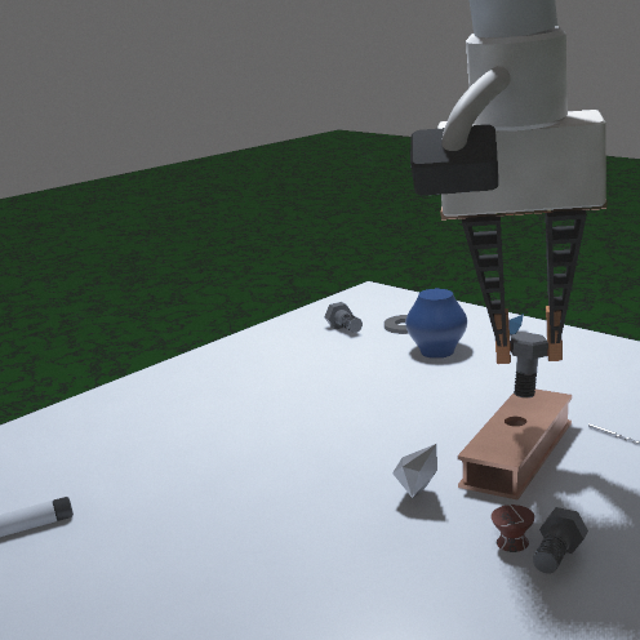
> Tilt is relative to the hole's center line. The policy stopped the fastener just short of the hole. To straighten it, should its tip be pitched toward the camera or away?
Its tip should be pitched away from the camera.
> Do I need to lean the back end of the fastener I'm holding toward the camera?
Yes.
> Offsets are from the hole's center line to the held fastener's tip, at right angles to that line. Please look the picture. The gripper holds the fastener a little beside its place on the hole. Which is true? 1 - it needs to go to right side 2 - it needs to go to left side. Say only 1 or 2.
2
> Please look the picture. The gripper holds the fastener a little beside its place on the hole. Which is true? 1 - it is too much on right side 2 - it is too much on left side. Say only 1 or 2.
1
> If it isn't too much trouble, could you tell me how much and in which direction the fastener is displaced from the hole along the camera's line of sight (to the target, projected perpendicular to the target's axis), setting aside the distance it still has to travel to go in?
5.3 mm toward the camera
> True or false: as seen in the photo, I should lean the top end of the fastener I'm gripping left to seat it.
True
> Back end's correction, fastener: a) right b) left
b
